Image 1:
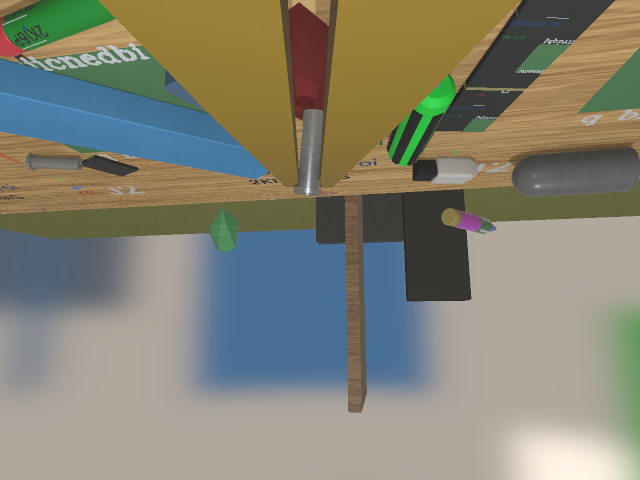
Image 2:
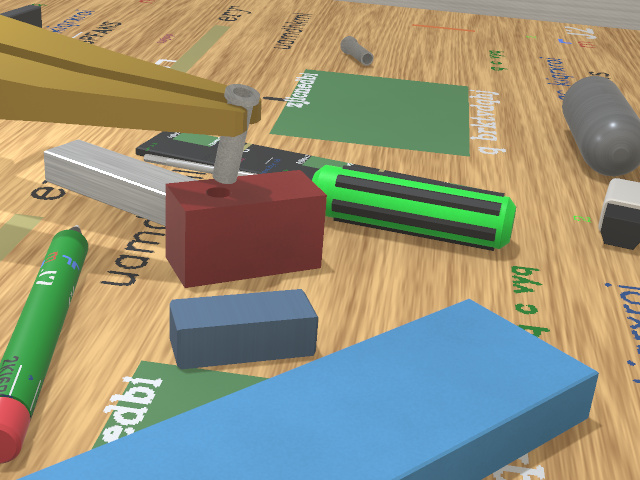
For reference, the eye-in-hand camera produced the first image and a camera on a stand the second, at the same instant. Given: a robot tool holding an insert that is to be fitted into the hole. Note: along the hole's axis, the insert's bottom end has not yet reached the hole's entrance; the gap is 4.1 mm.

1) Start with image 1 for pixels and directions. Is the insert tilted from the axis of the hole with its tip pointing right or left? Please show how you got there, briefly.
Tip at (314, 112)
30 mm back along its center line: (307, 189)
If it were straight, that would be at (314, 186)
The difference has a component of 6.4 px left
At about 2.63 px/mm, that's 6.4 / 2.63 = 2.4 mm
Its back end leans asin(2.4 / 30) = 5° that way, so its tip points right
=> right

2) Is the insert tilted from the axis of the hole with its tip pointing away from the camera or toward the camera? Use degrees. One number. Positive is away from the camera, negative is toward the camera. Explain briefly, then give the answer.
If it were straight, the insert would be seen about 62° from end-on
It's seen about 74° from end-on
Its back end leans 74 - 62 = 12° away from the camera, so its tip points toward the camera
=> -12
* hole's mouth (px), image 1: (304, 101)
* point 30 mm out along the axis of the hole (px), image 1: (304, 175)
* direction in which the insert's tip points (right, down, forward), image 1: [0.08, -1.00, -0.03]
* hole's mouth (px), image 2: (218, 192)
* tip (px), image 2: (224, 177)
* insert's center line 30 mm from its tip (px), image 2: (241, 97)
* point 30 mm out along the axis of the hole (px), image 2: (220, 105)
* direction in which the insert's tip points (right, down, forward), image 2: [-0.23, 0.80, 0.55]
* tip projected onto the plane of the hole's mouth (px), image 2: (224, 188)
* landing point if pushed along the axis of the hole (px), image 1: (314, 102)

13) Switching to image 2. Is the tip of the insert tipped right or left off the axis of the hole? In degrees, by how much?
left, 9 degrees

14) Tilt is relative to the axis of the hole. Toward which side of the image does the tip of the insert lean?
Left
